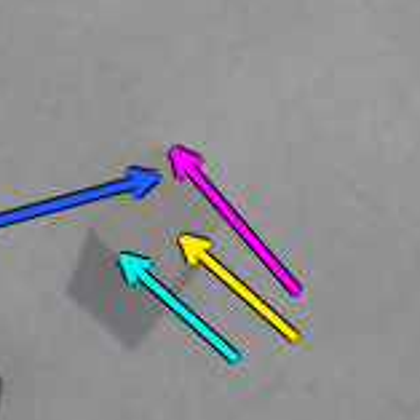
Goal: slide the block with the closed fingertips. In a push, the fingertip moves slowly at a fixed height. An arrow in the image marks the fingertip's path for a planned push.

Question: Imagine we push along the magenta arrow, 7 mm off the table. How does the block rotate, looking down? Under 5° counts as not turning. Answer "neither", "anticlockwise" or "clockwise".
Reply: anticlockwise
